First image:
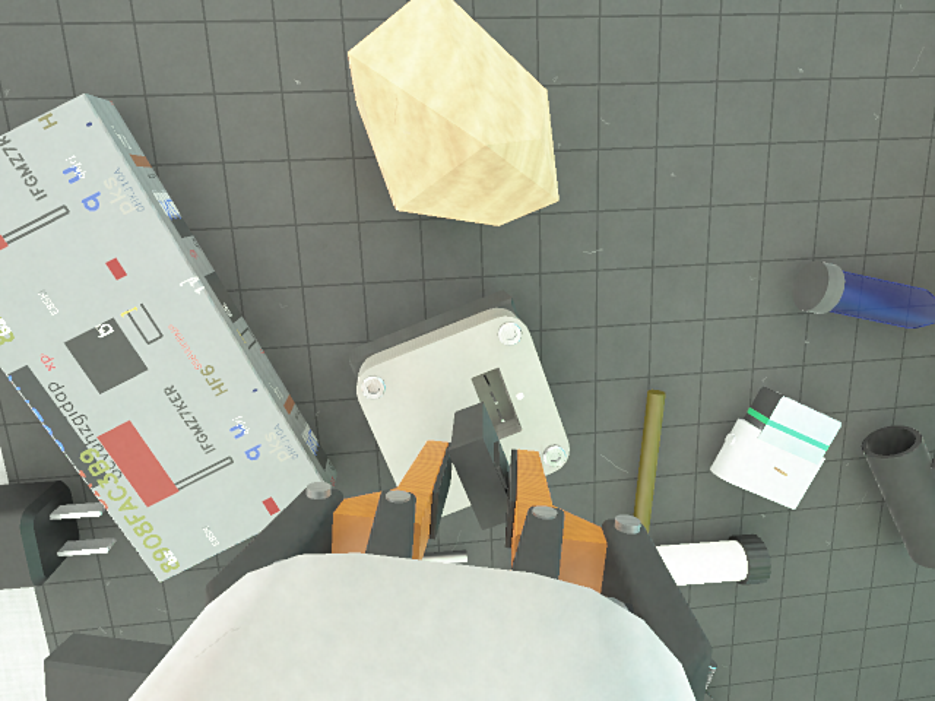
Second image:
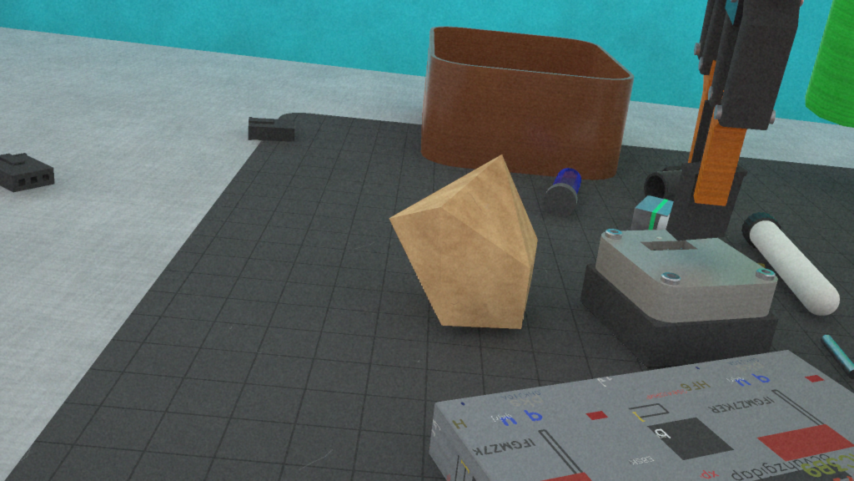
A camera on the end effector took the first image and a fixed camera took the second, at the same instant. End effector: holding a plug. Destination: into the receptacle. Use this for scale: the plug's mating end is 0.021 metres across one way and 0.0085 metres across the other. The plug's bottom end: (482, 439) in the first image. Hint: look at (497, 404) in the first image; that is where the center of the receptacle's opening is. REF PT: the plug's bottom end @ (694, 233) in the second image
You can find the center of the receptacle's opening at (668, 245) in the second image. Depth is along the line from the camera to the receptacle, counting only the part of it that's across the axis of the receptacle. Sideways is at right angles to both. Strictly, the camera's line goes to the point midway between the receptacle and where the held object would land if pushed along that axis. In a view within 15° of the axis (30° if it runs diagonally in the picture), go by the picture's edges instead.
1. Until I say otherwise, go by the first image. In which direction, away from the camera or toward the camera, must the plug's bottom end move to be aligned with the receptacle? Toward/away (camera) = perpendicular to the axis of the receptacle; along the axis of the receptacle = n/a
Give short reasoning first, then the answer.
The first image: leading end at (482, 439), receptacle at (497, 404)
The second image: leading end at (694, 233), receptacle at (668, 245)
Let g be the gap along the axis, d the offset away from the first image's camera, and s the offset to the right in the first image
s ≈ -7.7 mm
In the first image it looks 6.8 mm out along the axis: 0.36 g + 0.93 d + 0.05 s = 6.8
In the second image it looks 6.4 mm out along the axis: 0.94 g + 0.21 d + 0.27 s = 6.4
Solving: g = 8.0 mm, d = 4.6 mm
Final answer: toward
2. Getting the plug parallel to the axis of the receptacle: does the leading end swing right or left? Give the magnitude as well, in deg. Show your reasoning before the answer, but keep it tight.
Leading end at (482, 439)
20 mm back along its center line: (482, 470)
If it were straight, that would be at (493, 468)
The difference has a component of 10.8 px left
At about 3.97 px/mm, that's 10.8 / 3.97 = 2.7 mm
Its back end leans asin(2.7 / 20) = 8° that way, so its leading end points right
Final answer: 8° left
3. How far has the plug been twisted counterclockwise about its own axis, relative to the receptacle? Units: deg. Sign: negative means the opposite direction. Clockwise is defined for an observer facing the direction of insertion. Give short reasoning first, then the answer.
Across its leading end, its midline runs from (468, 444) to (496, 433)
Matched to the receptacle, that would run from (468, 443) to (496, 434)
So it's rolled about 1° counterclockwise
Final answer: 1
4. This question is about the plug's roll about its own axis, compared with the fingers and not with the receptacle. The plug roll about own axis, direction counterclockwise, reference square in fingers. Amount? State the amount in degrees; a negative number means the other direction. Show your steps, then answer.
Across its leading end, its midline runs from (468, 444) to (496, 433)
Square in the fingers, that would run from (467, 437) to (497, 440)
So it's rolled about 26° counterclockwise
Final answer: 26
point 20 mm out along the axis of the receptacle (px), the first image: (509, 429)
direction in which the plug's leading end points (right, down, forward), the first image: [0.02, -0.26, 0.97]
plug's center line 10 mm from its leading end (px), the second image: (701, 211)
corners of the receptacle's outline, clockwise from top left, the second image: (639, 241), (685, 240), (698, 249), (651, 250)
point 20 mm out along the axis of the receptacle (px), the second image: (679, 197)
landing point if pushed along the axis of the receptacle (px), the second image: (690, 252)
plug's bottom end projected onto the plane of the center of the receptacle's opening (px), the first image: (478, 428)
